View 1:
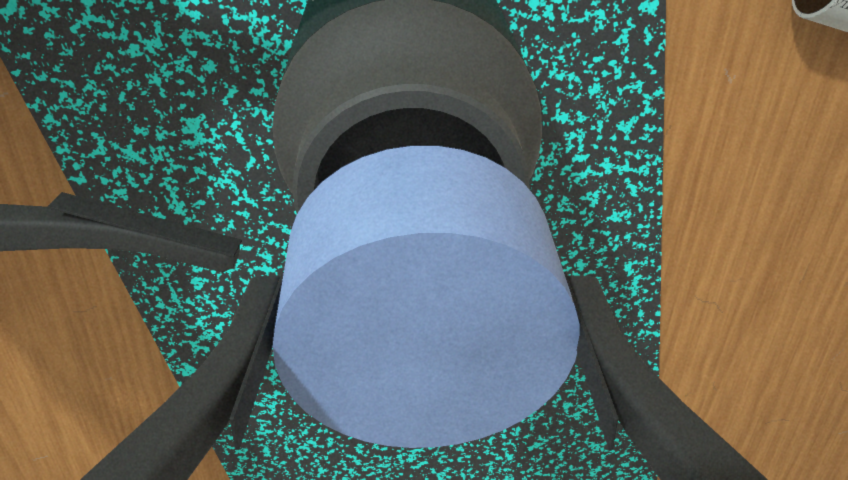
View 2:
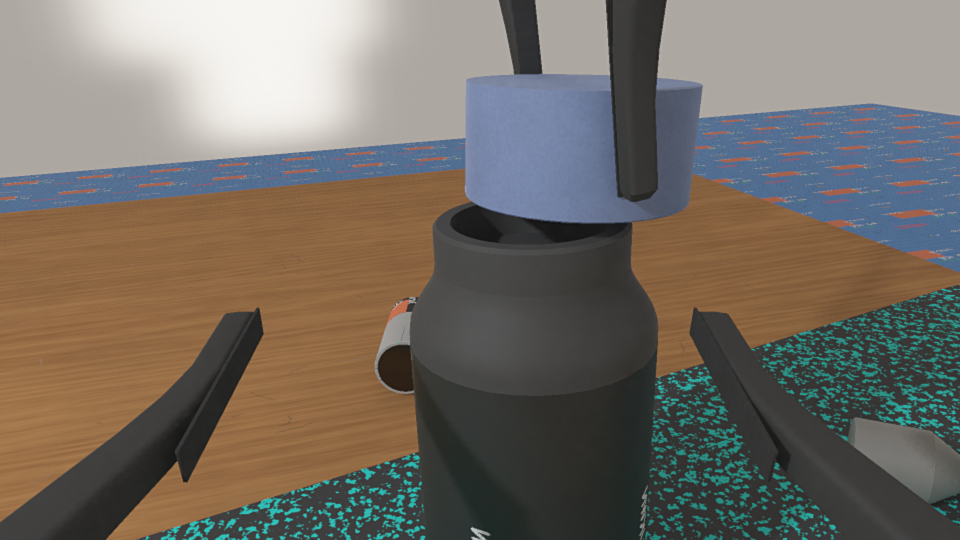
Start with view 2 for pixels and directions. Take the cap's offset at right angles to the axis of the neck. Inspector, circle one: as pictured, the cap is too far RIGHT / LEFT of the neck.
Right

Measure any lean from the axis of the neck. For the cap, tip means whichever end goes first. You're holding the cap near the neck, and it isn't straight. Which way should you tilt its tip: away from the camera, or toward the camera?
away

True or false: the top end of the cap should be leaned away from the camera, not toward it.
False

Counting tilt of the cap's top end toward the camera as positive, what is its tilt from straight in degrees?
-2°

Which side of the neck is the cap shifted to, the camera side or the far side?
The far side, 5.3 mm.

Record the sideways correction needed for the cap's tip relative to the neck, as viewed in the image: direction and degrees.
Right, 3°

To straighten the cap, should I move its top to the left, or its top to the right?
Top to the left

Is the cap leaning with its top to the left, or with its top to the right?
Top to the right
